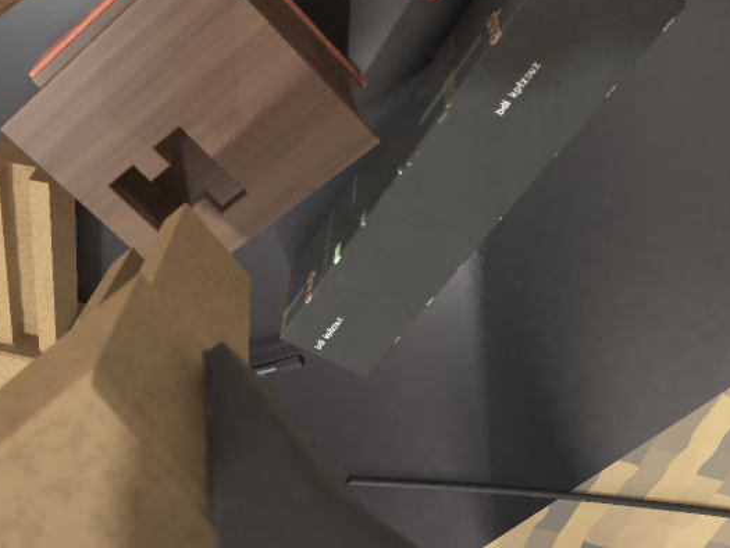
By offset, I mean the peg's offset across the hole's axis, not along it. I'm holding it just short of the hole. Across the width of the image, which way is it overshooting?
To the right.

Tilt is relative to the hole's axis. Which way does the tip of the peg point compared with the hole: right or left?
Right

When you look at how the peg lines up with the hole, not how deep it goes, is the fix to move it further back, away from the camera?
No

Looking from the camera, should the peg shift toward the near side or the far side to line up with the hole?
Near side

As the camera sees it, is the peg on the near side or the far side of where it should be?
the far side

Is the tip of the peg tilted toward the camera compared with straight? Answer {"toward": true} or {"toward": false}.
{"toward": false}

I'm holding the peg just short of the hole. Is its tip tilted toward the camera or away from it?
Away from the camera.

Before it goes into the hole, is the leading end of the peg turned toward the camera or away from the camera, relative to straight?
away
